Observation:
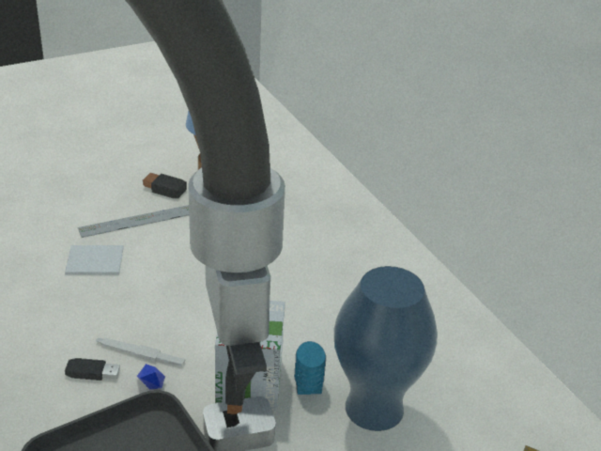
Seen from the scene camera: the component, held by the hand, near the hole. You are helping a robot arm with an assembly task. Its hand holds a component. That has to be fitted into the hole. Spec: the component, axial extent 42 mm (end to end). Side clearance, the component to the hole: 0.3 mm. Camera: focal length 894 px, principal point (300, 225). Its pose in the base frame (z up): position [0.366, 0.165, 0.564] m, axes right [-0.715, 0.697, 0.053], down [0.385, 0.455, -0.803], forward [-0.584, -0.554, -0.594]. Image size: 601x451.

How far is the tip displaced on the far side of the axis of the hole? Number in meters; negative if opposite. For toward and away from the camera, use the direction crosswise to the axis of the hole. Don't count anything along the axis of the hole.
-0.0080

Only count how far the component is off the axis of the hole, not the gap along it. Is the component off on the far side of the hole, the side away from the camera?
No

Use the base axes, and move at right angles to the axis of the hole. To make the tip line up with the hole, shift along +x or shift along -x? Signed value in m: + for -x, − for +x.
0.0029

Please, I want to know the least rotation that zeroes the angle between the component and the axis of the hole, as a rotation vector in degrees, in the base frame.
[-1, 1, 0]

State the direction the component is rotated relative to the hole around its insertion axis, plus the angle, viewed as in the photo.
clockwise, 19°

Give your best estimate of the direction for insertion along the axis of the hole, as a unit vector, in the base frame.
[0.00, 0.00, -1.00]

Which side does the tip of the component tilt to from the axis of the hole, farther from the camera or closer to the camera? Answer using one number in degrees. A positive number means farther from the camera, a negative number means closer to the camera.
-1

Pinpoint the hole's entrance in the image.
(231, 418)

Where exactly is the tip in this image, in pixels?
(235, 405)

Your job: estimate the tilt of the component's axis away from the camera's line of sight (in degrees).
43 degrees

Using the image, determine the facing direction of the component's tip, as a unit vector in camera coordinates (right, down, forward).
[-0.05, 0.82, 0.57]

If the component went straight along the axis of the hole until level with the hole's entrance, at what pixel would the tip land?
(235, 426)

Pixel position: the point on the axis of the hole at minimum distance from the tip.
(231, 397)
